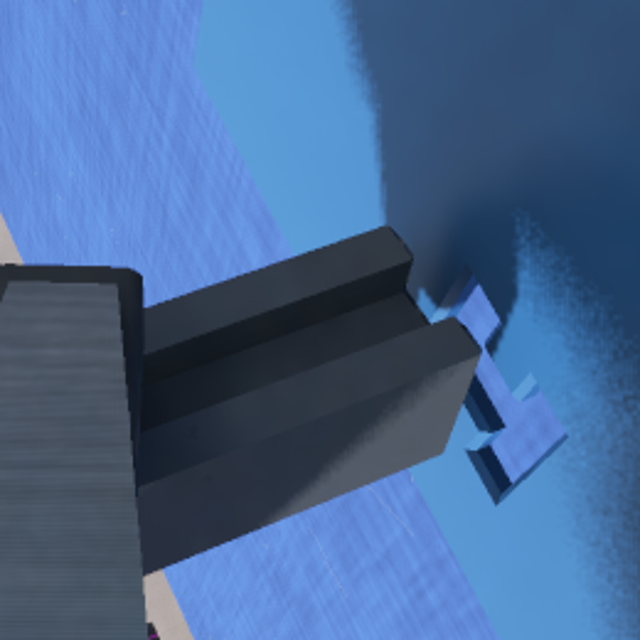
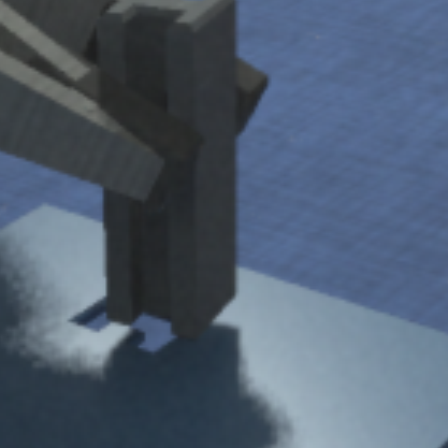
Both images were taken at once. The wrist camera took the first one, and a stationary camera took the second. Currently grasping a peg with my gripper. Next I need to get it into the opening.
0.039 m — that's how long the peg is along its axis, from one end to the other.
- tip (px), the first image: [425, 338]
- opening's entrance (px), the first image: [481, 390]
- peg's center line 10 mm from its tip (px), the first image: [293, 388]
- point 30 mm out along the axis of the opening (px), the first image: [61, 558]
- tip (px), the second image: [172, 312]
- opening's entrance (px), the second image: [142, 314]
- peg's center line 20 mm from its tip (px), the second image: [169, 159]
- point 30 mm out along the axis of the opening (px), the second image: [136, 83]
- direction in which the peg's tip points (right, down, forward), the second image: [0.05, 0.89, 0.45]
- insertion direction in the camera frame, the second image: [0.05, 0.89, 0.45]
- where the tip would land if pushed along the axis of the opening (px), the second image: [172, 327]
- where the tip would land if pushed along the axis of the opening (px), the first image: [449, 329]
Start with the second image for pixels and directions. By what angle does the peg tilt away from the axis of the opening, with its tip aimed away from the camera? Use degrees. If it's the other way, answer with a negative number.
0.0
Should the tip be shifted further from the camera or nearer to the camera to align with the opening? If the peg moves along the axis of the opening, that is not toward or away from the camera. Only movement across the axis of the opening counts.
further
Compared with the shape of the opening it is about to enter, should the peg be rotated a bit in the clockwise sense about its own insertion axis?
Yes
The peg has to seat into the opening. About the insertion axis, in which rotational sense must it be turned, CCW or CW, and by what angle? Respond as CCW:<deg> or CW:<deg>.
CW:11.2
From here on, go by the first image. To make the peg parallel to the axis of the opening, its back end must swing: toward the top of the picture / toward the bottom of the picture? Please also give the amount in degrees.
0.0 degrees
